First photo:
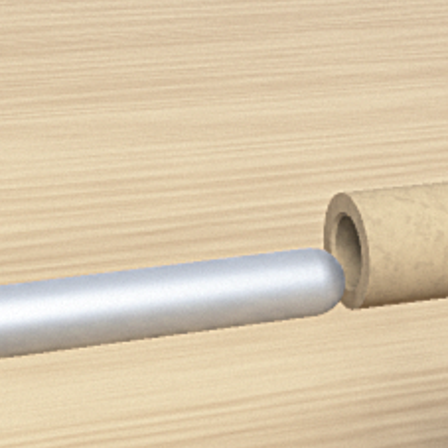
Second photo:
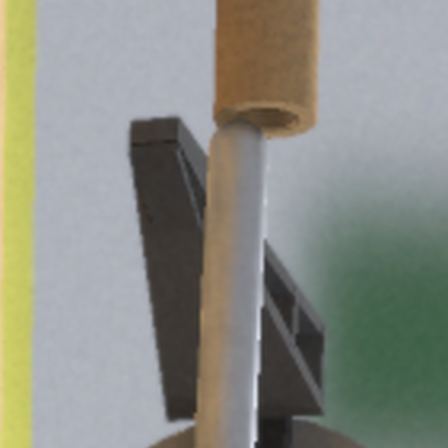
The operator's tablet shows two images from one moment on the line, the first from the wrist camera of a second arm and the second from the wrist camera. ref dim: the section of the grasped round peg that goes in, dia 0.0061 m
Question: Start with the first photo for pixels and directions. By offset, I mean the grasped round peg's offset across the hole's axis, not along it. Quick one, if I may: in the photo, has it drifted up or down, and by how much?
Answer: Down, 2 mm
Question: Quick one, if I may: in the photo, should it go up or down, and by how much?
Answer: Up, 2 mm
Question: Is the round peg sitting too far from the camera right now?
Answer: Yes
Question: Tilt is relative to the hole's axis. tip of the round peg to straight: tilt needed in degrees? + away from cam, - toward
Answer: +2°
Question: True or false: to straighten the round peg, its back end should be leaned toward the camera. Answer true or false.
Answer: true
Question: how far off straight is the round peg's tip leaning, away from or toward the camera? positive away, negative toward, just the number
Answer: -2°
